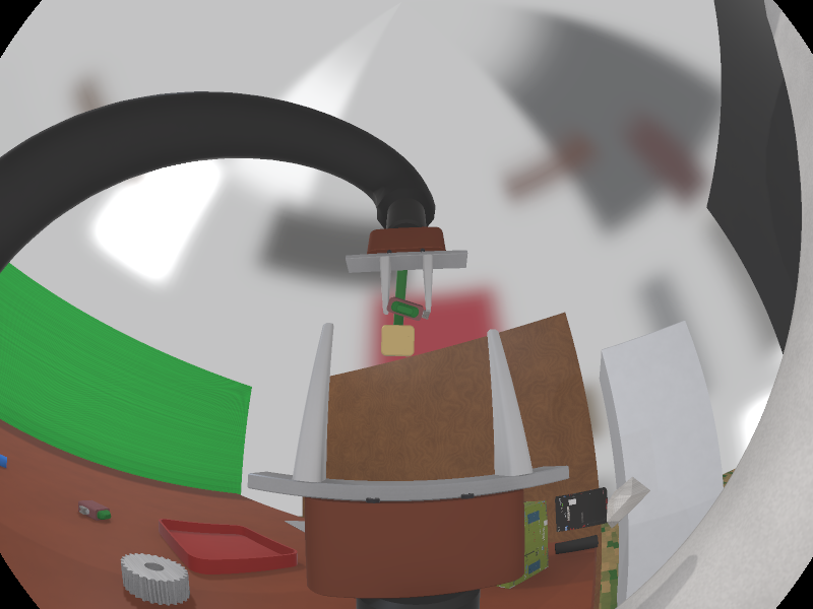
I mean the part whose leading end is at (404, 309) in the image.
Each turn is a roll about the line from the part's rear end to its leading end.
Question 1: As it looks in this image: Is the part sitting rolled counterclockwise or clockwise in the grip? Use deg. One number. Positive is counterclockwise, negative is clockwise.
-20

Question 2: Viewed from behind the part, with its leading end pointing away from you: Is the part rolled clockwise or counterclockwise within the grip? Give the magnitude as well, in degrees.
counterclockwise, 20°

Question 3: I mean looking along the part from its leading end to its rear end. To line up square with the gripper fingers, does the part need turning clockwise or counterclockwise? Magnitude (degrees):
counterclockwise, 20°
